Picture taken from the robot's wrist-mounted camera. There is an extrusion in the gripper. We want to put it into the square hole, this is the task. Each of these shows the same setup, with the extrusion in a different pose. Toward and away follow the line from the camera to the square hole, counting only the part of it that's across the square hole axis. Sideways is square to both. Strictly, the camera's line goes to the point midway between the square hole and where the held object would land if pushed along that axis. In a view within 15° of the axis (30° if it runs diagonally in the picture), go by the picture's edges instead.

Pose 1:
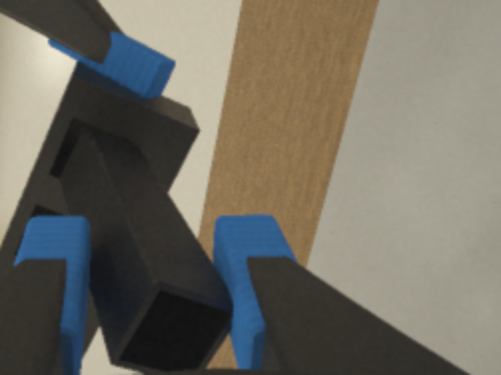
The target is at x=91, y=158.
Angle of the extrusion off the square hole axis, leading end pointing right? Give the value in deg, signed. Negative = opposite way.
-12

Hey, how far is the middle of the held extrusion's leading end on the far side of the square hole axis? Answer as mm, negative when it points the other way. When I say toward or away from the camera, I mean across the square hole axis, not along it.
-0.9

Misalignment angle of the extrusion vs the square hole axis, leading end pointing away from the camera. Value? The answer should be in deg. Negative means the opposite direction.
-2

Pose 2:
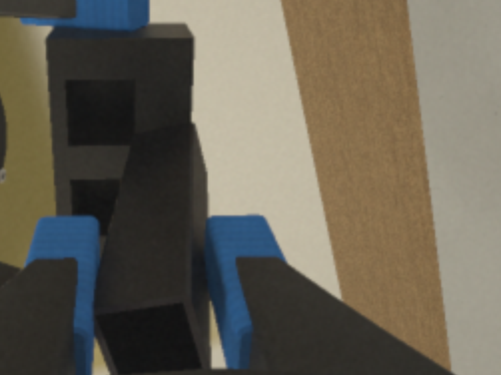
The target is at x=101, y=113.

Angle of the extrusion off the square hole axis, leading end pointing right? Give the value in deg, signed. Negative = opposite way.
7

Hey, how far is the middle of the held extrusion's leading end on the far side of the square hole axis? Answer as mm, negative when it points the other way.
10.5

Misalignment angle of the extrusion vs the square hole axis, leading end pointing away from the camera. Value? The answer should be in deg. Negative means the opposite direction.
-4

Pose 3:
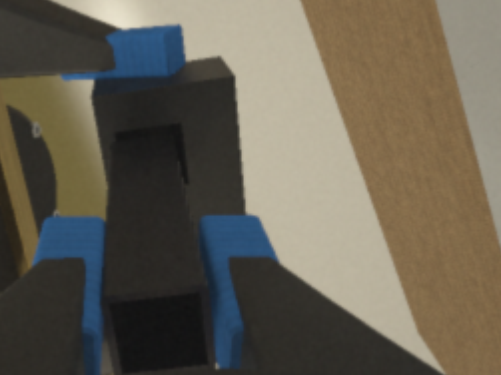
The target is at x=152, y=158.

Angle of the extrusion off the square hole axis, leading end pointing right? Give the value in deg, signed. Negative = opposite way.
0

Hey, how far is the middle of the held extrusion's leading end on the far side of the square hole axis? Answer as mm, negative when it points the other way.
1.0

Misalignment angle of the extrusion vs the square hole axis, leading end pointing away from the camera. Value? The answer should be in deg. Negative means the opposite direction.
0

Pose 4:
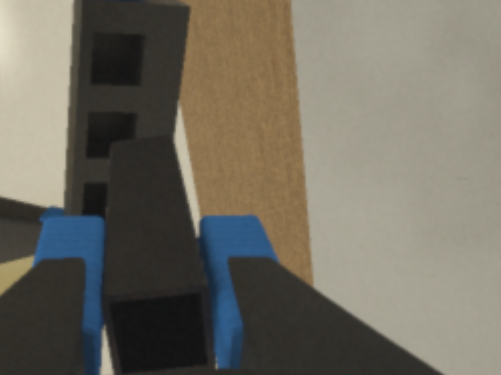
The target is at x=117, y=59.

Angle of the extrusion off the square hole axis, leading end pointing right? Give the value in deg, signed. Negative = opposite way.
11

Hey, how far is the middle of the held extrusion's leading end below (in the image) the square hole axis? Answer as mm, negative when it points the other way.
14.1

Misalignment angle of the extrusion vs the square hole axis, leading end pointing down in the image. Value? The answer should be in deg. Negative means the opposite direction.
1

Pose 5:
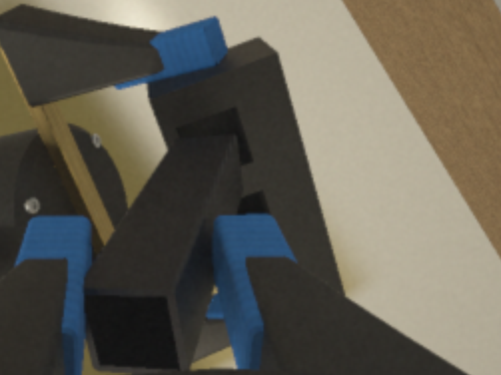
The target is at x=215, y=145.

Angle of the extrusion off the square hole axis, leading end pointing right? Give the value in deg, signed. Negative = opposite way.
17

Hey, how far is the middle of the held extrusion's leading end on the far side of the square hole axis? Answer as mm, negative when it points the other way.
-1.5

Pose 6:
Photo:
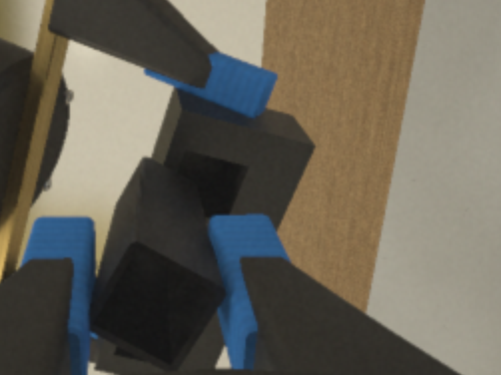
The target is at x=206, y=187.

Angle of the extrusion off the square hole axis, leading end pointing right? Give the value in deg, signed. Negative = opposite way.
0

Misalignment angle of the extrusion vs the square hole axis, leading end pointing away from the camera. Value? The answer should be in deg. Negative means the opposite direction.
13

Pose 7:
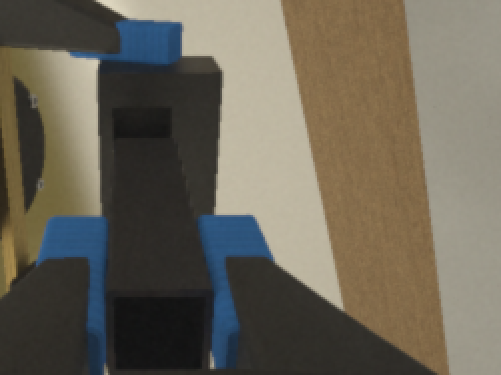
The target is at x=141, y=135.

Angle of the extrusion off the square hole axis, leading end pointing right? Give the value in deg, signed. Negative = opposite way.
0

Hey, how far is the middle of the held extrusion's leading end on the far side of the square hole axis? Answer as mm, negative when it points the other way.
0.0

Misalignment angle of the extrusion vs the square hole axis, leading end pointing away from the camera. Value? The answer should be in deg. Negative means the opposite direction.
0

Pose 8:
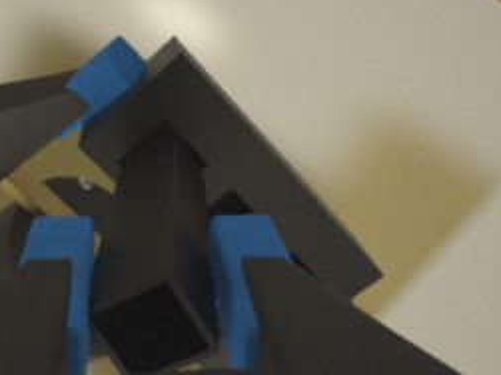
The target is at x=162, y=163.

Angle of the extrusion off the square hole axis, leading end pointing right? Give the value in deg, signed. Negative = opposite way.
5

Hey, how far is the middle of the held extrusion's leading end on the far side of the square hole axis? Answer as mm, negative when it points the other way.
0.0

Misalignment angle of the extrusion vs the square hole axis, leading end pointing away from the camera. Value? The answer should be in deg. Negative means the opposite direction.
1
